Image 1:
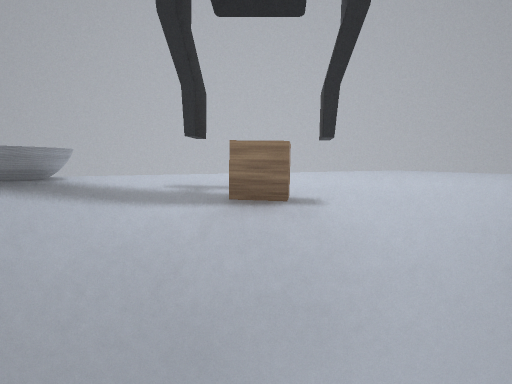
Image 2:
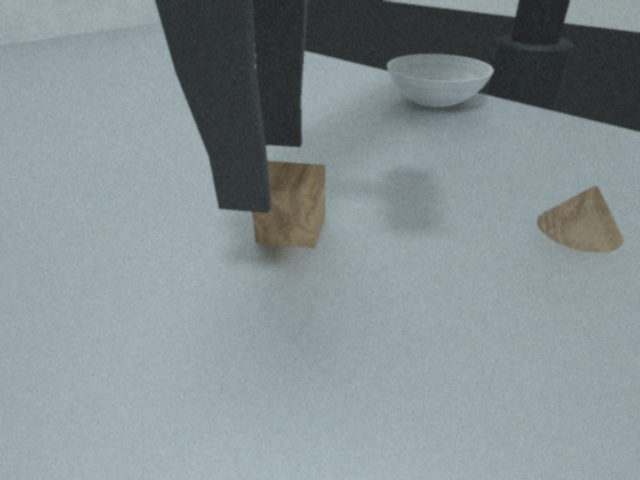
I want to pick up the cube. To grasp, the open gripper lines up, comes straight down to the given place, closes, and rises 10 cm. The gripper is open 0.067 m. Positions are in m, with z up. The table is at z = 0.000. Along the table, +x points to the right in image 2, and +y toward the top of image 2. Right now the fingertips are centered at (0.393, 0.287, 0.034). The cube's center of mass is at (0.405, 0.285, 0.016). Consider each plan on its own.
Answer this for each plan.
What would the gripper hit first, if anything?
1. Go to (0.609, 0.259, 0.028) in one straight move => Nothing
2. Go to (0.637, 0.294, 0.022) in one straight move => Nothing
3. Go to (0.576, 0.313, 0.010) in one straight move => The cone
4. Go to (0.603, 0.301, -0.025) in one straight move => The table
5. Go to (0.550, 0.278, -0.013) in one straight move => The table
